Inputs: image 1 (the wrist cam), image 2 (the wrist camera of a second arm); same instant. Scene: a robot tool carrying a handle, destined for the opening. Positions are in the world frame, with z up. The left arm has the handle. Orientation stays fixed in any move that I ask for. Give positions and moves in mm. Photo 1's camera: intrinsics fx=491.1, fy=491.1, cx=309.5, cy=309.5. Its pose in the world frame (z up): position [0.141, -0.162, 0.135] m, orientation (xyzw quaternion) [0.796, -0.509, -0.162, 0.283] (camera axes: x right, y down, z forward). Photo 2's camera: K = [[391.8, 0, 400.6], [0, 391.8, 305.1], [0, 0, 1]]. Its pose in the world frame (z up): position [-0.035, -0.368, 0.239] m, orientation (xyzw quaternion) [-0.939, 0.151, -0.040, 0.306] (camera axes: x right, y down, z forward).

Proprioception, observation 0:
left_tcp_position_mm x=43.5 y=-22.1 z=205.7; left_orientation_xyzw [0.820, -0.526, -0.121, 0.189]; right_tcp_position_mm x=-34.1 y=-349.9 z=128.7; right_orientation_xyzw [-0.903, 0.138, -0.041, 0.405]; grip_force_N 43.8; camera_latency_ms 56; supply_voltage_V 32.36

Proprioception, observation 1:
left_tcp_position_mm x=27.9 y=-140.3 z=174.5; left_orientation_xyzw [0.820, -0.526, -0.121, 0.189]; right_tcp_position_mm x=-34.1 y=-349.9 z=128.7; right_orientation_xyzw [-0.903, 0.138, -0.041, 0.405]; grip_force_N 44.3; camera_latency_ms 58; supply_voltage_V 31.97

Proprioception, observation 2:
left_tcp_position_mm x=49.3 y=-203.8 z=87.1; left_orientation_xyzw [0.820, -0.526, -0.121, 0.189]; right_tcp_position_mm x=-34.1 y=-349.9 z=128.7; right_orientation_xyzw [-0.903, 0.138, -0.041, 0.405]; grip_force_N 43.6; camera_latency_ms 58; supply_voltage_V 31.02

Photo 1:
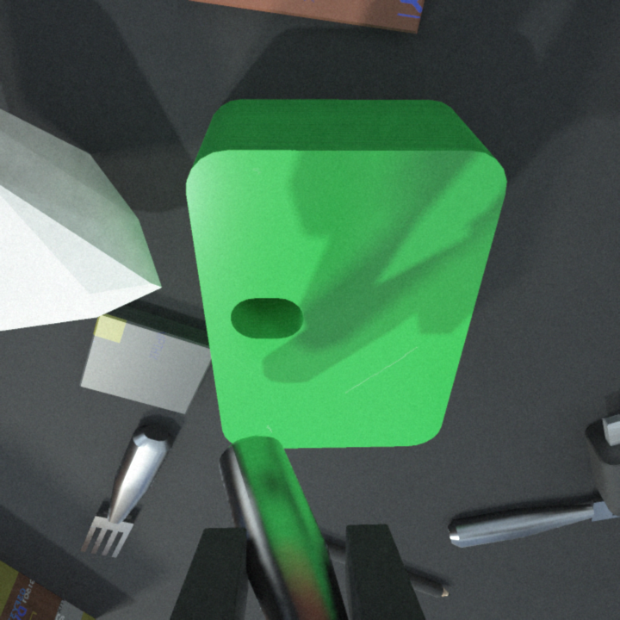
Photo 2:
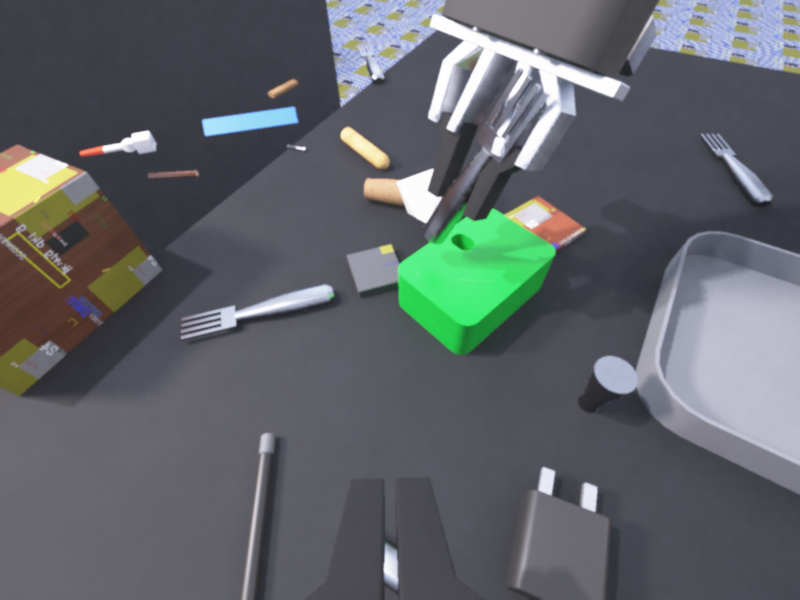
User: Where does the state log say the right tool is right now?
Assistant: x=-34.1 y=-349.9 z=128.7
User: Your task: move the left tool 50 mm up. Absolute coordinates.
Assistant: x=49.3 y=-203.8 z=137.1
